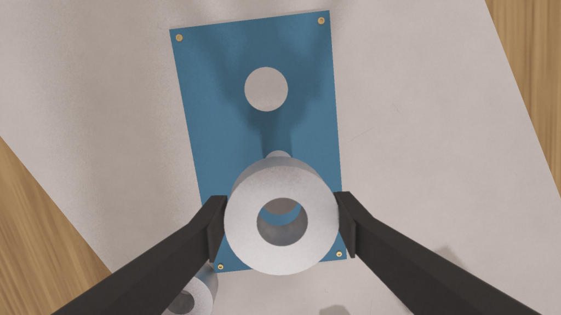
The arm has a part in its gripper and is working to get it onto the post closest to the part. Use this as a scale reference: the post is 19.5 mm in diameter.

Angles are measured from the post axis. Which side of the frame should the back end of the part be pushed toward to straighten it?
Left
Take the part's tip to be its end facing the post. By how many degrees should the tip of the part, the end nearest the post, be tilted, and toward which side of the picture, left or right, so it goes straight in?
3° to the right
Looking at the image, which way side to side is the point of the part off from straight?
Left
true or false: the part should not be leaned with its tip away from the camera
true
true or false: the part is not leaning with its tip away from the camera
false
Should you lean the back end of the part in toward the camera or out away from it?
away
